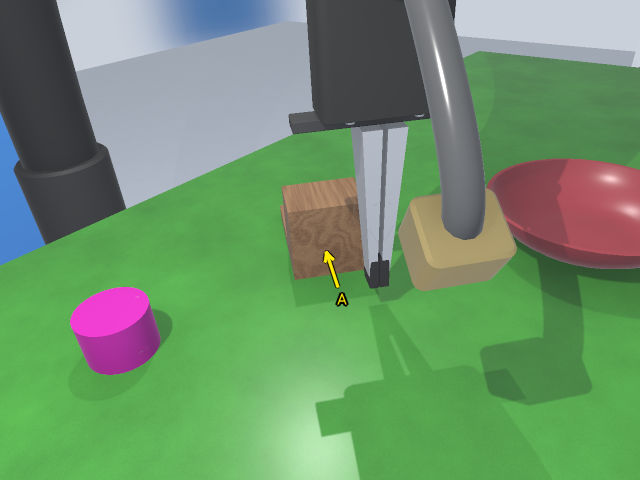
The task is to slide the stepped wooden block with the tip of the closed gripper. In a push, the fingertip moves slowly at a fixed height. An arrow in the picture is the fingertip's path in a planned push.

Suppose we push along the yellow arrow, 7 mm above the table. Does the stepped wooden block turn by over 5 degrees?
No
